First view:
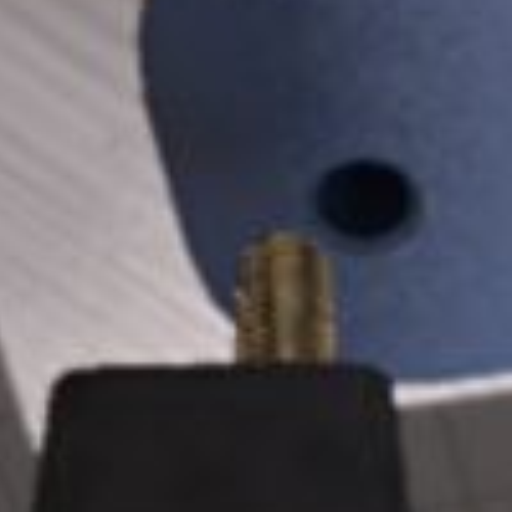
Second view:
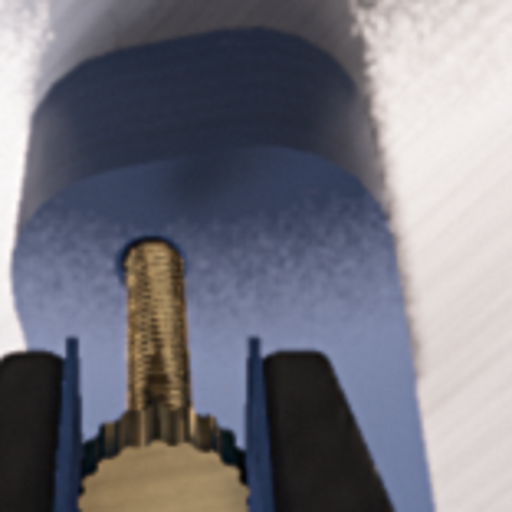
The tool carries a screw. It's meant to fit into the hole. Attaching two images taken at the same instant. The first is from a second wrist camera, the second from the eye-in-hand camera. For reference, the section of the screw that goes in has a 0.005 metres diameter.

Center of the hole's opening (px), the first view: (364, 206)
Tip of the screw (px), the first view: (283, 267)
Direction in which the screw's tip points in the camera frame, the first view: [0.06, -0.57, 0.82]
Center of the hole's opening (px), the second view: (151, 265)
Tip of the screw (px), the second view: (154, 265)
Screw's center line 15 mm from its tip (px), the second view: (159, 378)
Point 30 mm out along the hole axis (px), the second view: (149, 500)
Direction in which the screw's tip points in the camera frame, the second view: [0.00, -0.56, 0.83]
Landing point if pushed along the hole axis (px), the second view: (154, 224)
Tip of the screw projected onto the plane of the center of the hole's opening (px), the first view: (285, 200)
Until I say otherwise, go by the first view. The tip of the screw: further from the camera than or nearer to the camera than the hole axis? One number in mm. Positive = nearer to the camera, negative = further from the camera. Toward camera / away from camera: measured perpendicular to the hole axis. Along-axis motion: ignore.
0.4
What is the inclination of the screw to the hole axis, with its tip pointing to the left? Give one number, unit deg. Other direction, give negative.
0
